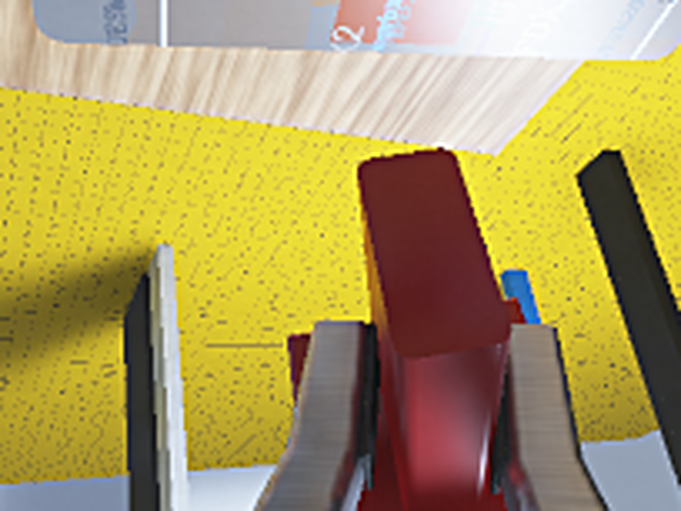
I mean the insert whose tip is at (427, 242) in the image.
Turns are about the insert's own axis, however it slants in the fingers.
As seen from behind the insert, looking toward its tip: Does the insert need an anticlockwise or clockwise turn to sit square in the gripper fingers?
Anticlockwise
